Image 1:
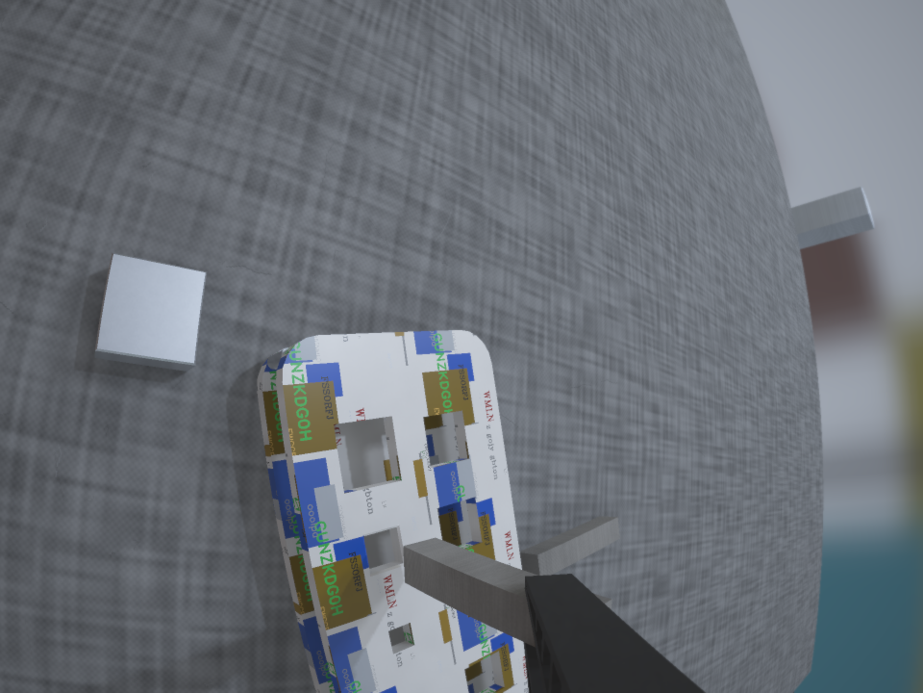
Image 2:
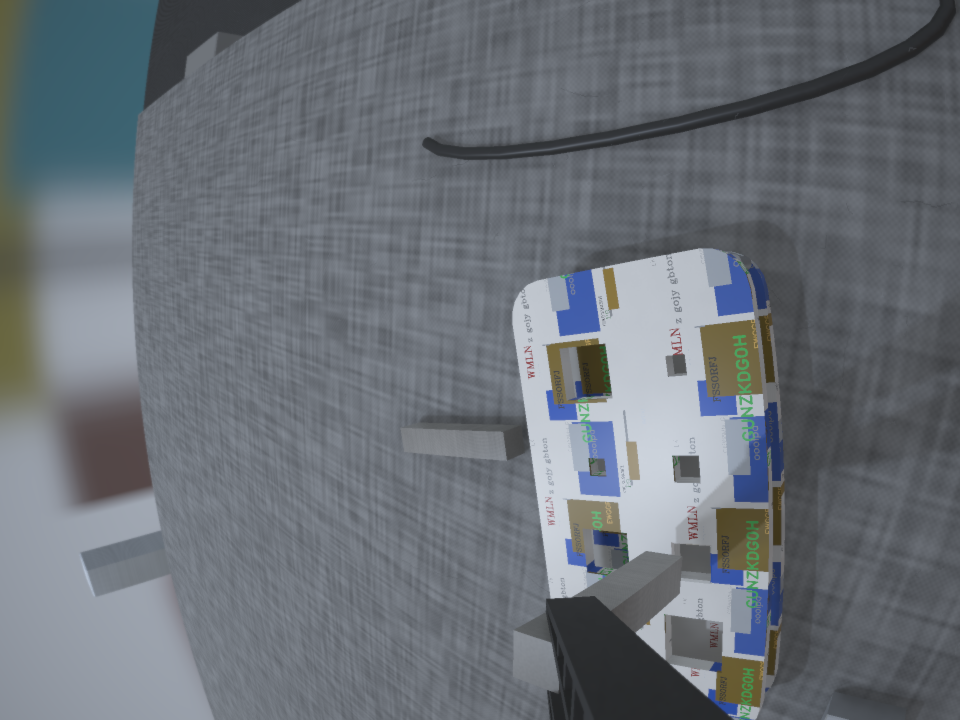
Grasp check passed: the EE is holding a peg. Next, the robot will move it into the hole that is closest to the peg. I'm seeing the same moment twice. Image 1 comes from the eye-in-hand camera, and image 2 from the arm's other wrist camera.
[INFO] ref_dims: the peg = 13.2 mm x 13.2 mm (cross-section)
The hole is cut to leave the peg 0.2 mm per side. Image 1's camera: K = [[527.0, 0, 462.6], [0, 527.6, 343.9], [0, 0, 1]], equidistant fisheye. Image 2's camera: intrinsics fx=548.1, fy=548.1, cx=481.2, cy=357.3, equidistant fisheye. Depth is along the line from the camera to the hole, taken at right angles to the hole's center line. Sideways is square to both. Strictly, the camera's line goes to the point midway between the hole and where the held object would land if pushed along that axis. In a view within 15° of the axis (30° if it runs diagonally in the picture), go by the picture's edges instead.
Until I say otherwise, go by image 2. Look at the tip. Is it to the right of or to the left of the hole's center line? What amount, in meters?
Left, 0.0056 m
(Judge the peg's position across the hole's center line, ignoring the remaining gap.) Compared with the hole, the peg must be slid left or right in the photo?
Right
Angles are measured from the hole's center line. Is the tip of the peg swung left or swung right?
It's swung right.
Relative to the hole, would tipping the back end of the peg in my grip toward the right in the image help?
Yes
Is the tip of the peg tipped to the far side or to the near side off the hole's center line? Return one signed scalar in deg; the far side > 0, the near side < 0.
+6.5
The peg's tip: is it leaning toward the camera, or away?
away
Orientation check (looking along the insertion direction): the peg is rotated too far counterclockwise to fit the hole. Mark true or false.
False
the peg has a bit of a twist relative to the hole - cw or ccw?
cw
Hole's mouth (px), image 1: [384, 550]
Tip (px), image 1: [420, 559]
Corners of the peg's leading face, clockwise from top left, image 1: [403, 545], [435, 537], [436, 572], [404, 582]
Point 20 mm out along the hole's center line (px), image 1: [418, 559]
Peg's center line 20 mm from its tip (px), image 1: [459, 577]
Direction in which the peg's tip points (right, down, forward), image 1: [-0.65, 0.03, 0.76]
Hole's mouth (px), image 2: [691, 563]
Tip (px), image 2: [662, 572]
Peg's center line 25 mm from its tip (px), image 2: [628, 598]
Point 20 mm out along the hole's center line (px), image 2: [669, 590]
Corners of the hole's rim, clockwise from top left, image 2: [672, 544], [709, 546], [710, 582], [674, 578]
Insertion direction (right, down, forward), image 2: [0.66, -0.13, 0.74]
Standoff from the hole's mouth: 0.0136 m
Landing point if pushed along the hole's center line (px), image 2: [678, 554]
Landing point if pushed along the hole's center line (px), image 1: [397, 554]
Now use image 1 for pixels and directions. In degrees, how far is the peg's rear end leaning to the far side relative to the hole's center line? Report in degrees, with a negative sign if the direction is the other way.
+3.8
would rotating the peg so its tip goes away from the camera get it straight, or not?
yes
